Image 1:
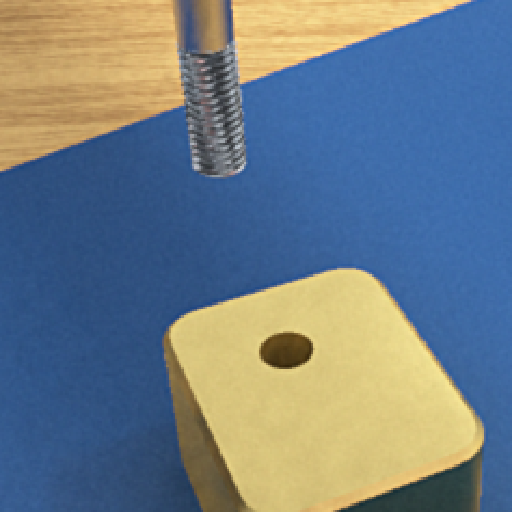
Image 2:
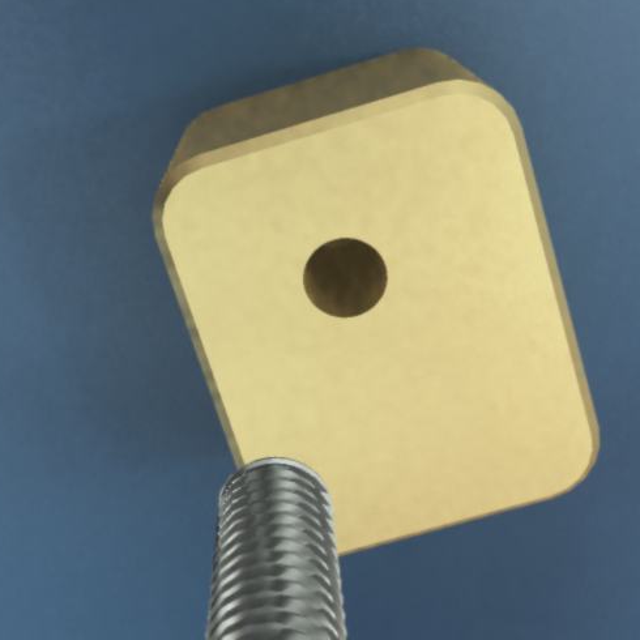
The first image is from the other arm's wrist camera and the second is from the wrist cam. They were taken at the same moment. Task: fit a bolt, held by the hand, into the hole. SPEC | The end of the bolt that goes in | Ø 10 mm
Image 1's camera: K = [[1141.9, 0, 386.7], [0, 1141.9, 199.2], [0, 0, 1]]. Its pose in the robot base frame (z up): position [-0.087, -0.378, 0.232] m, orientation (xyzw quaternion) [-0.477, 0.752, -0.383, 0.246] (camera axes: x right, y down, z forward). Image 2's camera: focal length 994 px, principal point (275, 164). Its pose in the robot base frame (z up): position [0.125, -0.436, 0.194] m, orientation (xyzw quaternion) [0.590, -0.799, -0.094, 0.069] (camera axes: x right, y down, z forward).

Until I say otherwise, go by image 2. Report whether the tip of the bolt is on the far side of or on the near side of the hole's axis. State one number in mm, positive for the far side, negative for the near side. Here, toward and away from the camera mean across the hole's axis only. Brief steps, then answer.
Image 2: tip at (275, 505), hole at (345, 278)
Image 1: tip at (220, 163), hole at (286, 350)
Let g be the gap along the axis, d the offset away from image 2's camera, and s the offset to the right in image 2
s ≈ -9.5 mm
In image 2 it looks 17.8 mm out along the axis: 0.35 g + 0.93 d + 0.1 s = 17.8
In image 1 it looks 34.1 mm out along the axis: 0.73 g - 0.68 d + 0.08 s = 34.1
Solving: g = 49.3 mm, d = 1.6 mm
Answer: 1.6

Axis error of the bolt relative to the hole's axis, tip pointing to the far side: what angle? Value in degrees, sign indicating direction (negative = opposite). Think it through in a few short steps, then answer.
If it were straight, the bolt would be seen about 32° from end-on
It's seen about 33° from end-on
Its back end leans 33 - 32 = 1° to the far side, so its tip points to the near side
Answer: -1

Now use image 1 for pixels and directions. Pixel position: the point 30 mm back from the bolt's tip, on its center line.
(203, 13)

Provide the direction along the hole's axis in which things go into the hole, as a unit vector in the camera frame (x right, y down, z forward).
[0.01, 0.81, 0.59]

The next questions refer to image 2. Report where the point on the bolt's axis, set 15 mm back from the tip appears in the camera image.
(275, 627)

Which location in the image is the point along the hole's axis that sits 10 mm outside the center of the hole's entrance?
(350, 306)

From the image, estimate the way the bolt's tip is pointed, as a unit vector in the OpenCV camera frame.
[0.00, -0.24, 0.97]

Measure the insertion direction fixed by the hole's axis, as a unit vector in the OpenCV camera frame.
[0.00, -0.23, 0.97]

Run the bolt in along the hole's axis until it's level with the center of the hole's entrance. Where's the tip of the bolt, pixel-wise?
(275, 296)

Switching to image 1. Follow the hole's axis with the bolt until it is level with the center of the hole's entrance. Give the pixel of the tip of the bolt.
(242, 363)

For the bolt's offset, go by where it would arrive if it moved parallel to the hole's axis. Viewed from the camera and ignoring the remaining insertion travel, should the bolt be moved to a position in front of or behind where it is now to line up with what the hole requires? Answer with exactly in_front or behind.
behind

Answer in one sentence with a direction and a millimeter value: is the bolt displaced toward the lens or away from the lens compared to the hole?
It is displaced 2.5 mm toward the lens.

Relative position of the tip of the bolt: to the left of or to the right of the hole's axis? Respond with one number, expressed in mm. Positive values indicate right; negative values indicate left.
-9.3

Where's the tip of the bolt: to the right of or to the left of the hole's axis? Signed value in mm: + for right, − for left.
-9.3
